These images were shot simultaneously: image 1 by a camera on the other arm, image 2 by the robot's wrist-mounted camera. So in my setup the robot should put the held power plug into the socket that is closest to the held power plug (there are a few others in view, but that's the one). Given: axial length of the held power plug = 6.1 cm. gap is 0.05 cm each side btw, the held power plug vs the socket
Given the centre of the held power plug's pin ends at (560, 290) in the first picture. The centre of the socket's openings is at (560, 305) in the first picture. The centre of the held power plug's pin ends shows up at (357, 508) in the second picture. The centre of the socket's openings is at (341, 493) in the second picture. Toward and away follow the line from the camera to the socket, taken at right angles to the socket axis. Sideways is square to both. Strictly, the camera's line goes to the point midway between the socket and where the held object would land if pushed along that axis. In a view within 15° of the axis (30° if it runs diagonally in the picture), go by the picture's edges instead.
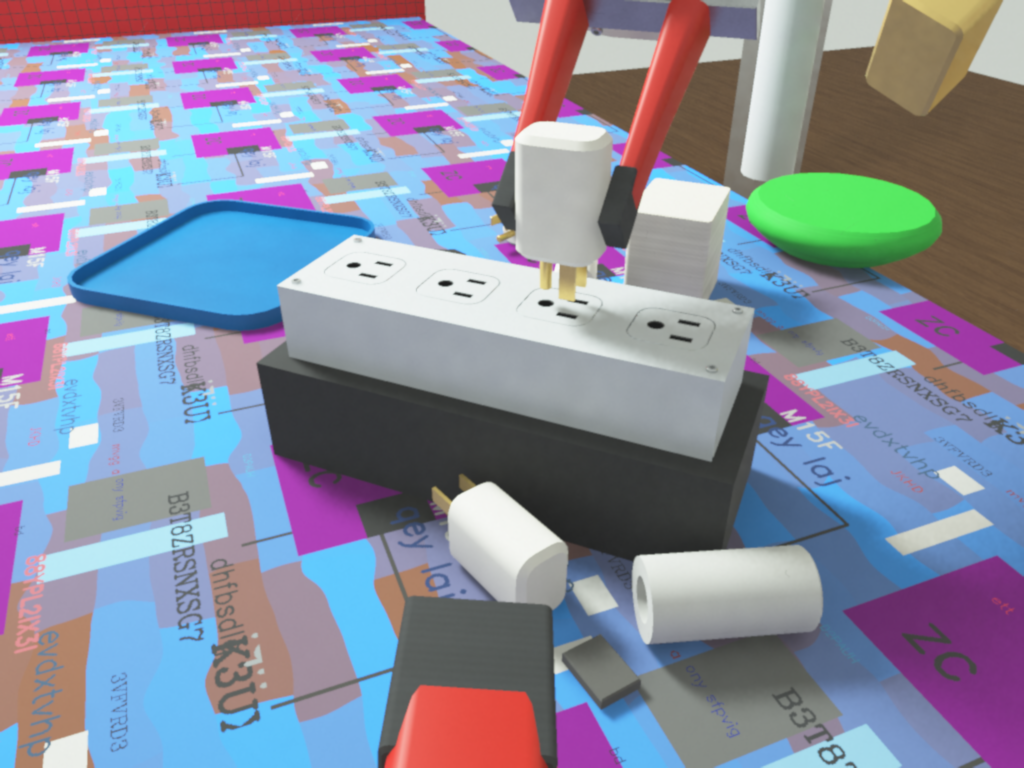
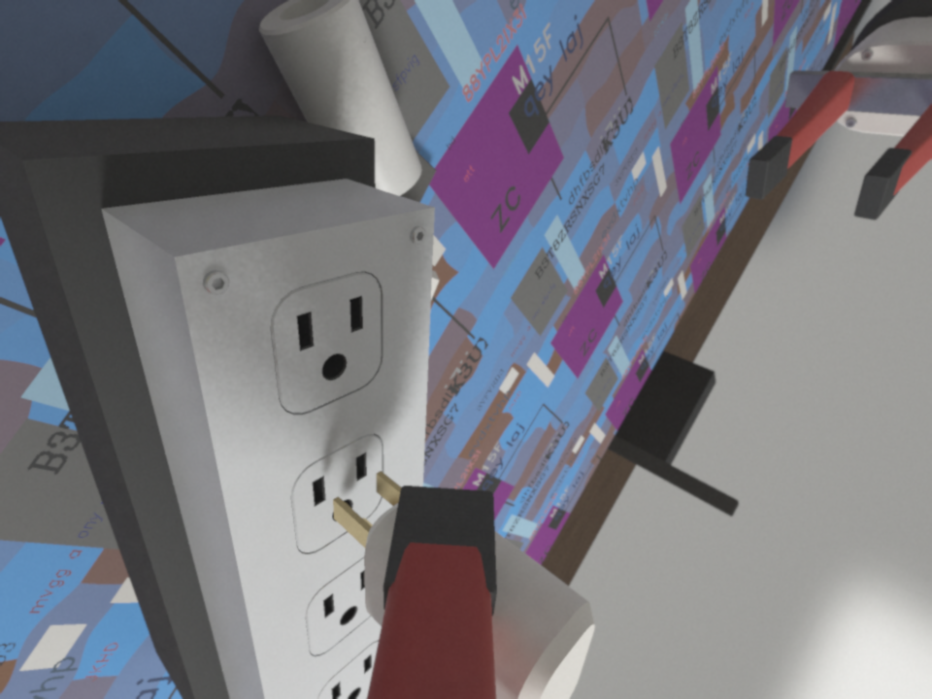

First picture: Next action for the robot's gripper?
It's lined up and straight, so slide it straight in.
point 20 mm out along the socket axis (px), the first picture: (561, 258)
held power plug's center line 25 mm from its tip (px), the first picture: (561, 229)
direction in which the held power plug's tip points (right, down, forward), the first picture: [0.01, 0.84, 0.54]
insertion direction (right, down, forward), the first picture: [0.00, 0.84, 0.54]
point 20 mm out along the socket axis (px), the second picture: (393, 539)
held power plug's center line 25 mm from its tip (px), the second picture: (426, 570)
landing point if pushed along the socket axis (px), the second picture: (341, 494)
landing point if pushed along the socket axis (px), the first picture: (559, 305)

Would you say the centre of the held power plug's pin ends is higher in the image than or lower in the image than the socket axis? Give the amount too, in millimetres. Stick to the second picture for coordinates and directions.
0.1 mm lower

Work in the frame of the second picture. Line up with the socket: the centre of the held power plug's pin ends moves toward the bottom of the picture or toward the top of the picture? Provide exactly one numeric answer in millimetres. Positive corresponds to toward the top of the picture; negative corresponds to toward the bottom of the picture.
0.1
